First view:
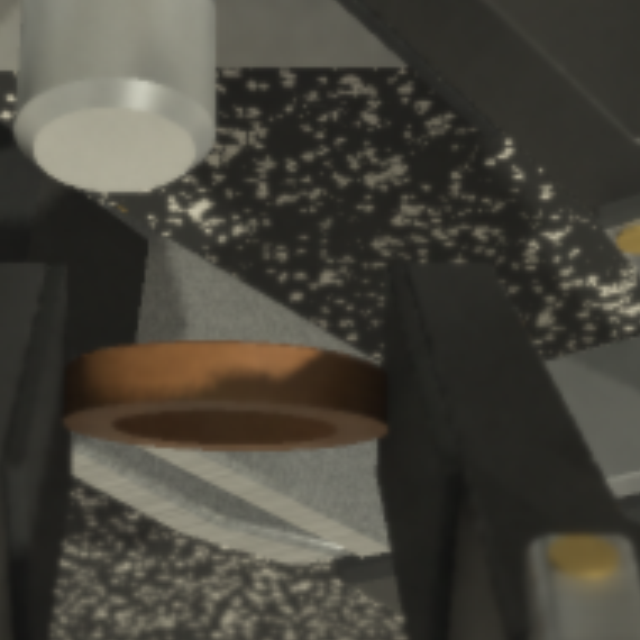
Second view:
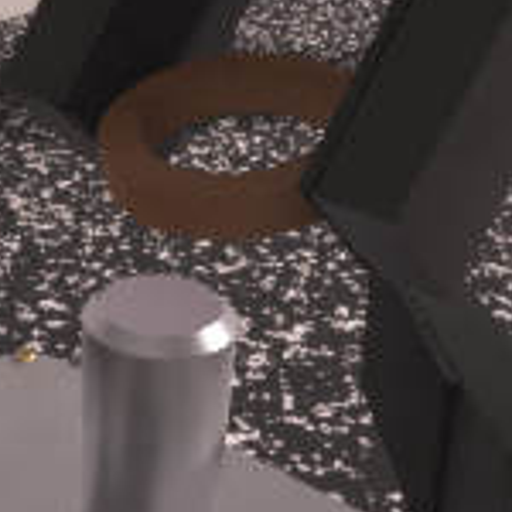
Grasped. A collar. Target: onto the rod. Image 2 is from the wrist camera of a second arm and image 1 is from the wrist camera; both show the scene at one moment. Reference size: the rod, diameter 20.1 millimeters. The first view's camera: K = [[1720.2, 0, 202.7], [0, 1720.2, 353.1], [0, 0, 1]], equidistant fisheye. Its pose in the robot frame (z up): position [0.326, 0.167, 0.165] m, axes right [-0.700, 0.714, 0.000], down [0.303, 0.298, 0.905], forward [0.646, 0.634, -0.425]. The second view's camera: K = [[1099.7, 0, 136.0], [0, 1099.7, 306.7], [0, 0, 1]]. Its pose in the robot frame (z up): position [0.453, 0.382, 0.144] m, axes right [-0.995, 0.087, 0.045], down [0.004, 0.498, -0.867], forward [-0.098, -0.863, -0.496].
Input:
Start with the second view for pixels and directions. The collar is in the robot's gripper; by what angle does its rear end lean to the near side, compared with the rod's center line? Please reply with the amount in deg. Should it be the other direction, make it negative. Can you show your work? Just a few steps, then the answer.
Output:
If it were straight, the collar would be seen about 68° from end-on
It's seen about 58° from end-on
Its rear end leans 68 - 58 = 10° to the near side, so its leading end points to the far side
Final answer: +10
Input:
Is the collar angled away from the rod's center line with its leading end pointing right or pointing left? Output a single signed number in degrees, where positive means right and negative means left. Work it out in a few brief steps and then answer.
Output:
Leading end at (240, 160)
10 mm back along its center line: (233, 79)
If it were straight, that would be at (248, 72)
The difference has a component of 15.3 px left
At about 9.51 px/mm, that's 15.3 / 9.51 = 1.6 mm
Its rear end leans asin(1.6 / 10) = 9° that way, so its leading end points right
Final answer: +9
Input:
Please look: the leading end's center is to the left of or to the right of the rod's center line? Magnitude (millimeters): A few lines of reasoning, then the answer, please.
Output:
Leading end at (240, 160), rod at (160, 303)
Gap along the axis ≈ 23.3 mm
Pushed straight on, it lands at (222, 340)
Its miss has a component of 64.1 px right
Scale that way ≈ 8.05 px/mm
Offset = 64.1 / 8.05 = 8.0 mm
Final answer: Right, 8.0 mm
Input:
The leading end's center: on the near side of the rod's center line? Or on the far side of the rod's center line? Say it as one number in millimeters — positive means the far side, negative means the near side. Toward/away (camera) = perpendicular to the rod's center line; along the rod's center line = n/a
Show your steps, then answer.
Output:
The second view: leading end at (240, 160), rod at (160, 303)
The first view: leading end at (226, 372), rod at (114, 151)
Let g be the gap along the axis, d the offset away from the second view's camera, and s the offset to the right in the second view
s ≈ 8.0 mm
In the second view it looks 16.3 mm out along the axis: 0.87 g + 0.49 d - 0.02 s = 16.3
In the first view it looks 20.3 mm out along the axis: 0.85 g - 0.41 d - 0.33 s = 20.3
Solving: g = 23.3 mm, d = -7.7 mm
Final answer: -7.7
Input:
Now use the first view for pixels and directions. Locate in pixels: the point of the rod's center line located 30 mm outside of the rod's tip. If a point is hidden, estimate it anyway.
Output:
(106, 432)
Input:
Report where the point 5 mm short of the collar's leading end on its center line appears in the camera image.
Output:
(225, 425)
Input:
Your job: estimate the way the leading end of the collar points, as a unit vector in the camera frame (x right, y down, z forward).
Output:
[0.03, -0.98, 0.19]
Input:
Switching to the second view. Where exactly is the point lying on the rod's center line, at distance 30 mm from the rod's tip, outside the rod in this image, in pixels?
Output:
(175, 75)
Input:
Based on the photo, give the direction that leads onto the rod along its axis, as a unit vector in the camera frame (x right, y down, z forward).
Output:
[-0.05, 0.87, 0.50]
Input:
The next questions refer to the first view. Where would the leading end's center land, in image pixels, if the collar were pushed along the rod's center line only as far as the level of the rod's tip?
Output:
(225, 159)
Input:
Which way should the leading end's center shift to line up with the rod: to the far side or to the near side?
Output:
Near side
